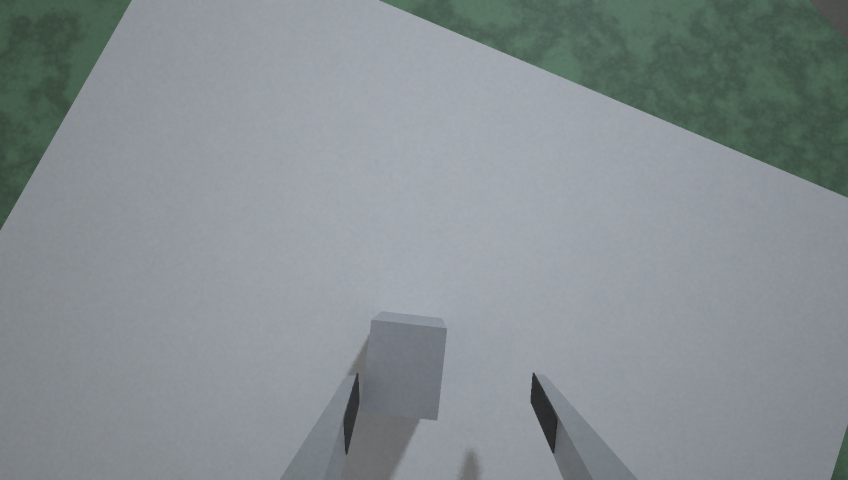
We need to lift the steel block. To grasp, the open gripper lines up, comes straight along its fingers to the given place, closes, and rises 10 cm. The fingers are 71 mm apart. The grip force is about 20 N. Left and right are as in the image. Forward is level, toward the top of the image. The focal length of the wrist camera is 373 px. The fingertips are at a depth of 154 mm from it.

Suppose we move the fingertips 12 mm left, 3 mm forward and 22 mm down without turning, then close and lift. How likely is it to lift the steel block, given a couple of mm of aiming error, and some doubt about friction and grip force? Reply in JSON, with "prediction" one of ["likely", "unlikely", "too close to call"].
{"prediction": "likely"}
